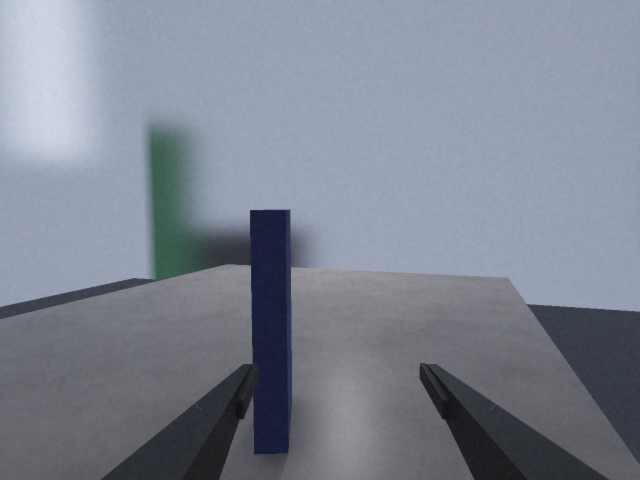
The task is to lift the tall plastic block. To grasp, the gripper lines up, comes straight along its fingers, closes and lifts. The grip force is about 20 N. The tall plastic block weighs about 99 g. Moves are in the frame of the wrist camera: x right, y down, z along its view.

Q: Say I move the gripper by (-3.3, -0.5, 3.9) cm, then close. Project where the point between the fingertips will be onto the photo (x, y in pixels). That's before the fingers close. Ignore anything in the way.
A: (264, 333)

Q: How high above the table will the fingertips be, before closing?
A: 6.1 cm

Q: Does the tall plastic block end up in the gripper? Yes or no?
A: No

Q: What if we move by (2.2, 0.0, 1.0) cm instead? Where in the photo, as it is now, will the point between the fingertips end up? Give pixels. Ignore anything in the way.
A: (394, 362)

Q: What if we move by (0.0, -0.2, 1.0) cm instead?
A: (337, 358)

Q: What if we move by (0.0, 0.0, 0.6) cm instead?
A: (338, 365)

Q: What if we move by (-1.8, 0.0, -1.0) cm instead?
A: (287, 380)
